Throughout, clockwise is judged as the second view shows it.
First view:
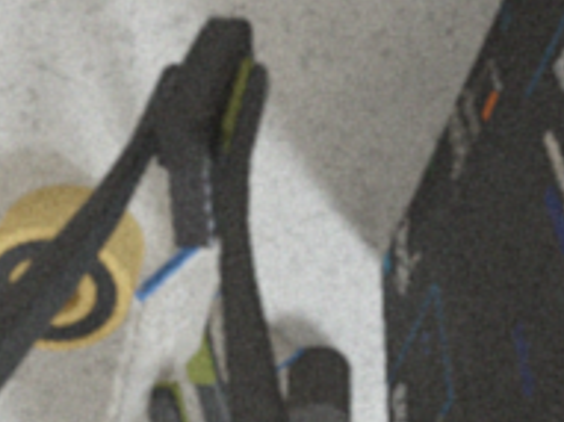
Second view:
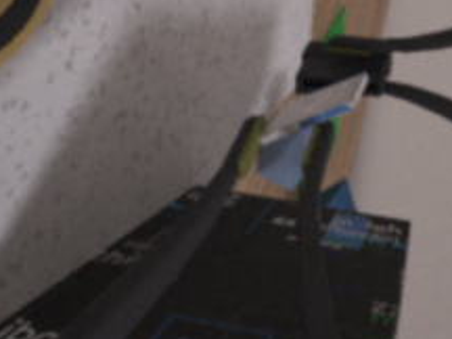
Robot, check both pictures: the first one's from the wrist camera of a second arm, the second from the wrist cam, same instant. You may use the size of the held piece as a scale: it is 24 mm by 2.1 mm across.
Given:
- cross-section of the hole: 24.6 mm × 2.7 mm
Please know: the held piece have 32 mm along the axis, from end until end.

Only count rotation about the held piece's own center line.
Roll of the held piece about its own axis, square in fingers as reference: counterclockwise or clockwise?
Counterclockwise
